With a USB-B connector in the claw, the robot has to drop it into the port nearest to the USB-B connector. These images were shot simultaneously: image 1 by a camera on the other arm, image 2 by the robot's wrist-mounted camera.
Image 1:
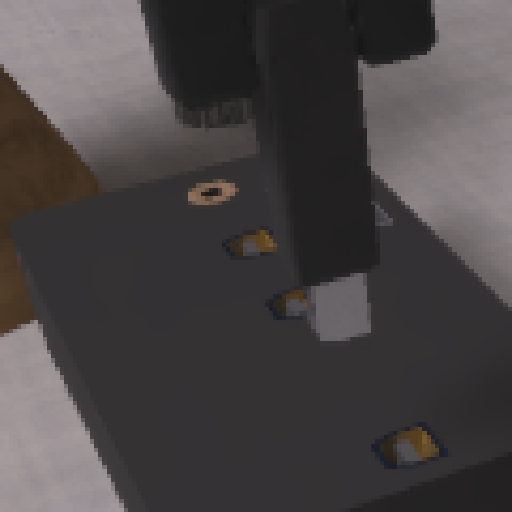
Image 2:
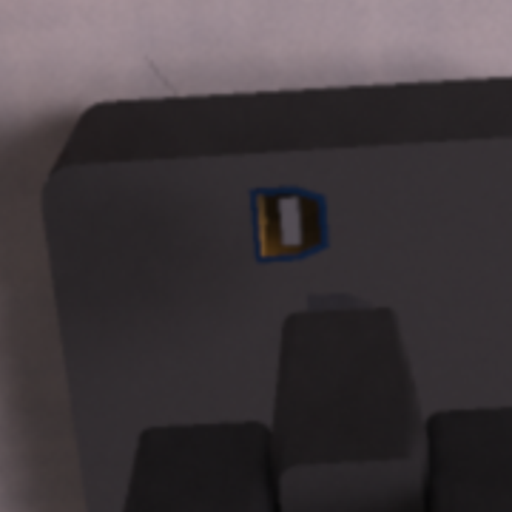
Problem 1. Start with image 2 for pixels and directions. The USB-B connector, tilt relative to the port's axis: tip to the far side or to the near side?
Far side
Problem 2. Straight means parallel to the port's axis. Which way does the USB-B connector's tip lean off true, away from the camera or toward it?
Away
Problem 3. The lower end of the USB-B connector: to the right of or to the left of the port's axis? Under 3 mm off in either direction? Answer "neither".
Right
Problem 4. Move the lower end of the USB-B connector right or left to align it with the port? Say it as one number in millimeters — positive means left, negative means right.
6
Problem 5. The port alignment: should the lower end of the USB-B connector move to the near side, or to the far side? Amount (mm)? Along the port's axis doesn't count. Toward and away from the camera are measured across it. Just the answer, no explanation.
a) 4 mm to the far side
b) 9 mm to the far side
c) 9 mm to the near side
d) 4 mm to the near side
d
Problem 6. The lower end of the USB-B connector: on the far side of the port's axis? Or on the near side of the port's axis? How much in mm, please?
4 mm to the far side
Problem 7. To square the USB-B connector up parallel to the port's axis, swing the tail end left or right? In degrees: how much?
0°
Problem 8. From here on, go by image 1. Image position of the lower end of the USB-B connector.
(337, 323)
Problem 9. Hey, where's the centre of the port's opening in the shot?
(407, 447)
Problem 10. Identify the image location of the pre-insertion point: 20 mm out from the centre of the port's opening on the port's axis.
(387, 335)
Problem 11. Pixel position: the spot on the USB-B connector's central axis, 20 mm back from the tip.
(321, 211)
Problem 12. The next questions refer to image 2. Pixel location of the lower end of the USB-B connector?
(341, 326)
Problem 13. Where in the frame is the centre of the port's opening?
(290, 224)
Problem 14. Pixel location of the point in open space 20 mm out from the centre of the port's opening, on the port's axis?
(287, 290)
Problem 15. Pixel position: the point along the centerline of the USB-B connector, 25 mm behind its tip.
(345, 396)
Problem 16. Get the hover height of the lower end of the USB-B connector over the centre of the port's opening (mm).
22
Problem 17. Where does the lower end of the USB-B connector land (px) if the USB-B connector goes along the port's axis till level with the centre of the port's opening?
(338, 249)
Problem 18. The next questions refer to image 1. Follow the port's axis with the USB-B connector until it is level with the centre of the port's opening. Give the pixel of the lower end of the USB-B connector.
(362, 446)
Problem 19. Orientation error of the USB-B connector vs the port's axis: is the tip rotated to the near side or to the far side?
Far side
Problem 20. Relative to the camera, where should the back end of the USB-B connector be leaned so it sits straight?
Away from the camera
